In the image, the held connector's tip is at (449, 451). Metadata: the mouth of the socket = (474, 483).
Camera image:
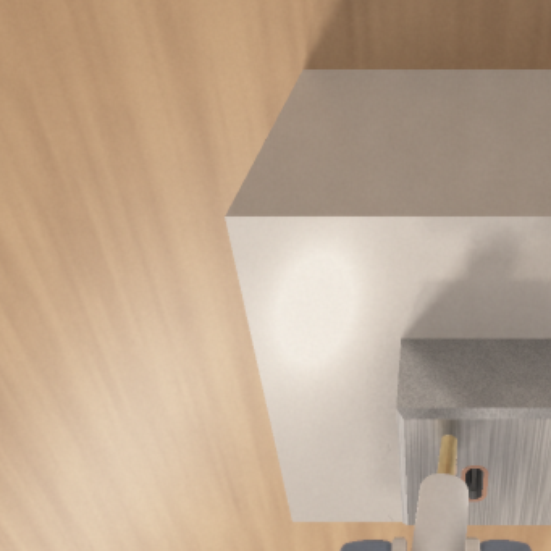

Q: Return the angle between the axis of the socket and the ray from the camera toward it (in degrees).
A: 59.0

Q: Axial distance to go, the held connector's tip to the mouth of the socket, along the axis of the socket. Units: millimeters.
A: 1.3 mm

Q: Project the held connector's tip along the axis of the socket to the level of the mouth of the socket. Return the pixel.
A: (448, 443)

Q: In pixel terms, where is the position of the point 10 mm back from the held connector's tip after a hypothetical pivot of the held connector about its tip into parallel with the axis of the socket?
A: (450, 518)

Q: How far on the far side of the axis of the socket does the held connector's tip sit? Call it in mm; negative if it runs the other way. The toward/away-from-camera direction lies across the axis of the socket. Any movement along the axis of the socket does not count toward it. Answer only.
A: -10.9

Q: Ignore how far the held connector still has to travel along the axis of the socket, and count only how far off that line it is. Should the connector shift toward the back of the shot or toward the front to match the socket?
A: Toward the back

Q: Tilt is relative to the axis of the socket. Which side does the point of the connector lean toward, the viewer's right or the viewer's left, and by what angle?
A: The viewer's right, 6.3°

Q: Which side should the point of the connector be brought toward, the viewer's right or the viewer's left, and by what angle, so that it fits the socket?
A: The viewer's left, 6.3°

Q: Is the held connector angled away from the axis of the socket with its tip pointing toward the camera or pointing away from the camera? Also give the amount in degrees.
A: 1.7° away
